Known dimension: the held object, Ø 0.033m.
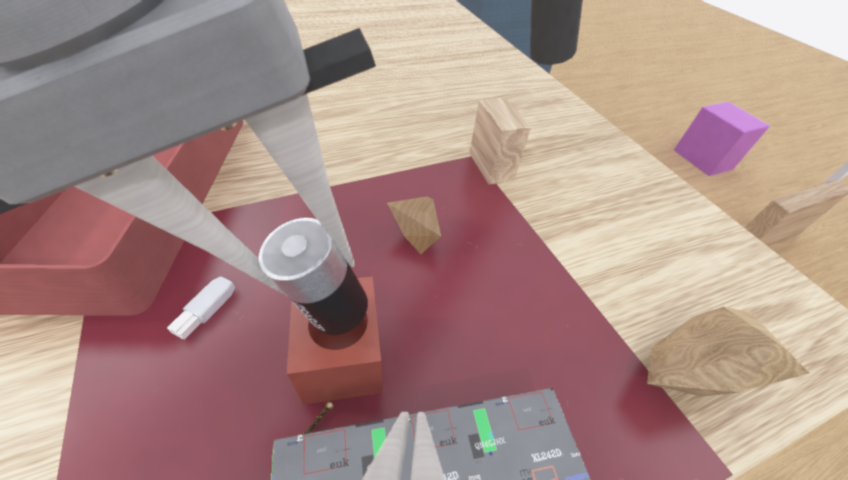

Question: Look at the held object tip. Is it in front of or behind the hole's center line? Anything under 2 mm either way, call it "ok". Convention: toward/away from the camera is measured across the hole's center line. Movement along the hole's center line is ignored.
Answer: Behind
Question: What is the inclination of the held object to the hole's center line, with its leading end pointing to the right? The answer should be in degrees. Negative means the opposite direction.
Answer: 13
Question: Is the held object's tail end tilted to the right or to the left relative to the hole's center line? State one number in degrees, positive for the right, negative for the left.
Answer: -13
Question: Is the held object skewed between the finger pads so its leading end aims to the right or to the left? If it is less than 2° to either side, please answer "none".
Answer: Left
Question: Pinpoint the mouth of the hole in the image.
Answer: (338, 322)
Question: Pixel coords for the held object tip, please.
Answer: (340, 307)
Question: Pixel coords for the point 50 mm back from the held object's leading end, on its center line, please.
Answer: (305, 260)
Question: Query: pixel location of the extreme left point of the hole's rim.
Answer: (308, 329)
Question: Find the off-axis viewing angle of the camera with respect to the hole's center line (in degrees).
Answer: 30°
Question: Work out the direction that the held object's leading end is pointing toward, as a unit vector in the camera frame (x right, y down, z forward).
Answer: [0.14, 0.58, 0.80]
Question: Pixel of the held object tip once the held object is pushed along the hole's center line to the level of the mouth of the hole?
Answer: (341, 317)
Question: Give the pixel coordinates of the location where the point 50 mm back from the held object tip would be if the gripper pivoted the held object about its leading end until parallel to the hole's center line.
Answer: (329, 251)
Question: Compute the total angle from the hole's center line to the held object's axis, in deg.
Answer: 13°
